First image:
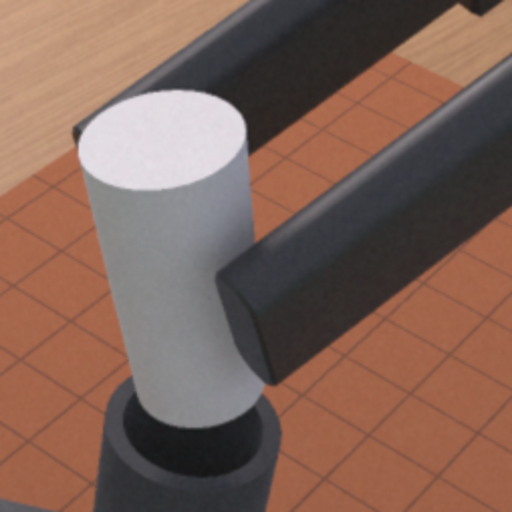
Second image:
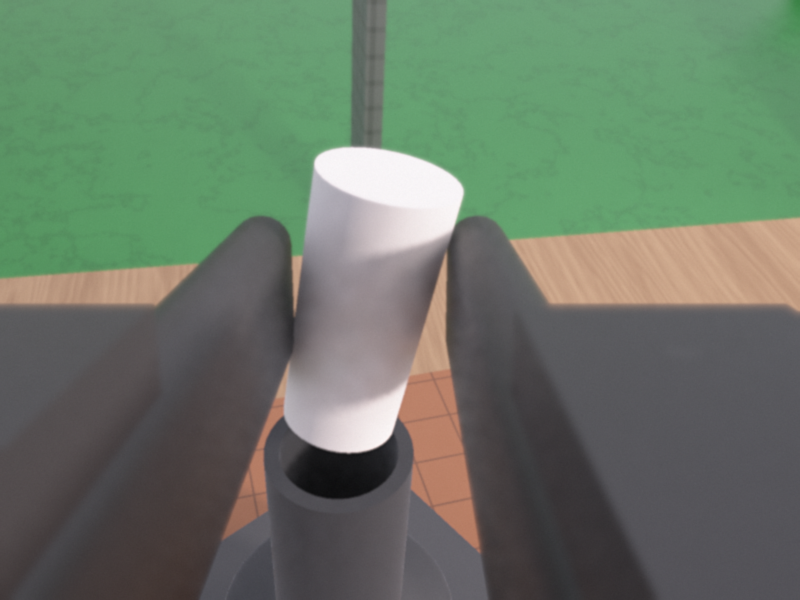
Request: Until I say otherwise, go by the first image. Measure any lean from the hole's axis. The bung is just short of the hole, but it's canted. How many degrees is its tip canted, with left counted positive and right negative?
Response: -14°
